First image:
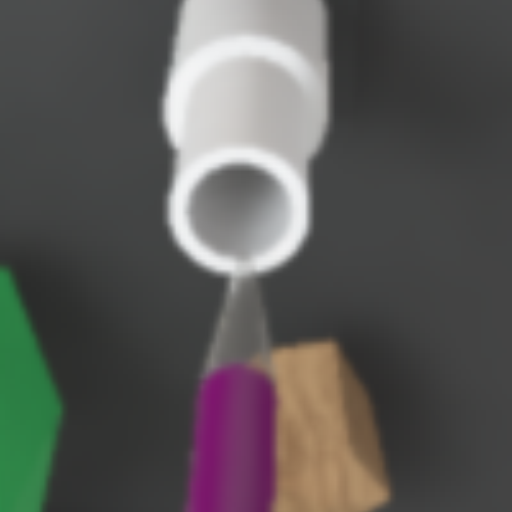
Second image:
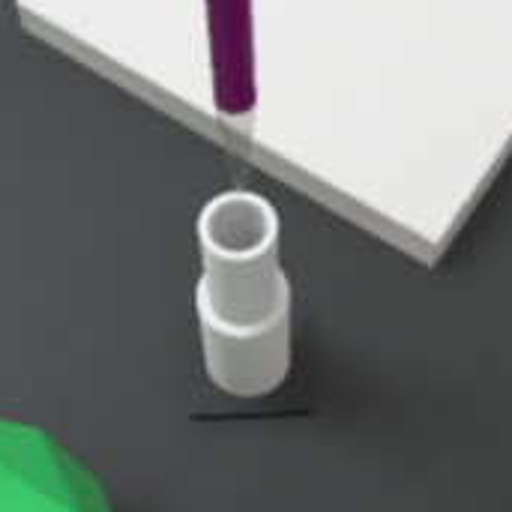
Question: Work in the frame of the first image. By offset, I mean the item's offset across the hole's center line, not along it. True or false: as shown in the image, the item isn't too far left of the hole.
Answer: True

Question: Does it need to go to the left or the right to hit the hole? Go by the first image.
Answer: left

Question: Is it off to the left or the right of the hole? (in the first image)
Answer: right
